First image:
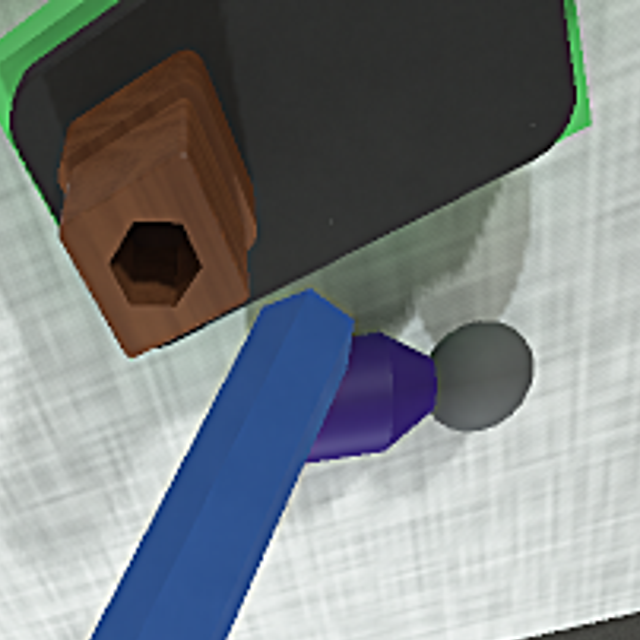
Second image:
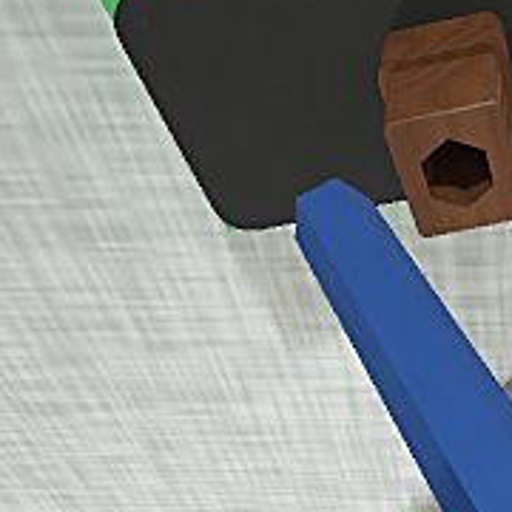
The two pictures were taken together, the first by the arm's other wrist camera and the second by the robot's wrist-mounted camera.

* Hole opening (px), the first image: (155, 265)
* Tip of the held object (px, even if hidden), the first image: (306, 334)
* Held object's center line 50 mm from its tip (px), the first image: (183, 591)
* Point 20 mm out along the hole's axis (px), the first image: (151, 329)
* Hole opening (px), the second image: (457, 174)
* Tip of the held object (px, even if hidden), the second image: (332, 217)
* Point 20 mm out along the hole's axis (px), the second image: (459, 229)
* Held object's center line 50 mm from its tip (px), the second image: (434, 382)
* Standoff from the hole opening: 23.9 mm
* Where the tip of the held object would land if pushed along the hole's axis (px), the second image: (342, 150)
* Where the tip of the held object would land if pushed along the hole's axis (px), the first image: (296, 255)

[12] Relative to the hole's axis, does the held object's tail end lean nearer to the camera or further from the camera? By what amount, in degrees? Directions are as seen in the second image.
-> Nearer, 6°

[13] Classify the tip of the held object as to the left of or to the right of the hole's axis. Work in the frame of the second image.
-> Left

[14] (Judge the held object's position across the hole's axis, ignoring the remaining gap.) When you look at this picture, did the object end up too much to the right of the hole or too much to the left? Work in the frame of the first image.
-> right

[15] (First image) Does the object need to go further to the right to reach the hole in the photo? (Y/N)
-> N

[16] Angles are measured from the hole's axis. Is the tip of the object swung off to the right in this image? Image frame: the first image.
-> Yes.

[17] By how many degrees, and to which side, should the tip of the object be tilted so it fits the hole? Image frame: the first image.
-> 21° to the left
